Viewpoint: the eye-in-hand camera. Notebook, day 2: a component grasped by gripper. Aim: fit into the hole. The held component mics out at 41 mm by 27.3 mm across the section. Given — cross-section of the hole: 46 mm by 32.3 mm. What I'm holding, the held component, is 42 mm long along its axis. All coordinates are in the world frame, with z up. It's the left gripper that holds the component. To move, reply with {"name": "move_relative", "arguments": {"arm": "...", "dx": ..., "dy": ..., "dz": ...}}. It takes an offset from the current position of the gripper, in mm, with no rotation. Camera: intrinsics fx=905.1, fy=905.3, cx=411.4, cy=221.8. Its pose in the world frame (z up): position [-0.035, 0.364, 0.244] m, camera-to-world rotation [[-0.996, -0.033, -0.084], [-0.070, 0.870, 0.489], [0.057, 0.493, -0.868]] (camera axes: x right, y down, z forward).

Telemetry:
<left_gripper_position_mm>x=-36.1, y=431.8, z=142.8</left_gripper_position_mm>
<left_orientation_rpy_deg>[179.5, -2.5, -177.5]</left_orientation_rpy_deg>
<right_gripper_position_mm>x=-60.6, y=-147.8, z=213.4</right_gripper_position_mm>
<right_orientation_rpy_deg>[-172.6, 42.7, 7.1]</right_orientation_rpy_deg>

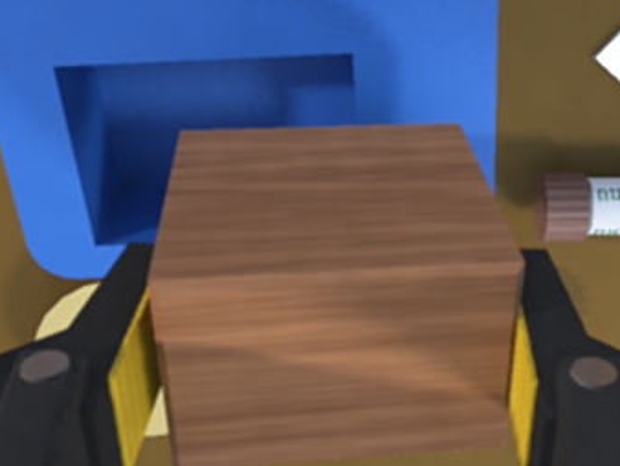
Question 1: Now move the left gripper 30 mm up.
{"name": "move_relative", "arguments": {"arm": "left", "dx": 0.0, "dy": 0.0, "dz": 30.0}}
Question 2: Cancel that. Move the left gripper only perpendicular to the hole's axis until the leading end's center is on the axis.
{"name": "move_relative", "arguments": {"arm": "left", "dx": 17.7, "dy": -2.7, "dz": 0.0}}
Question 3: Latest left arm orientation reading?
[179.5, -2.5, -177.5]
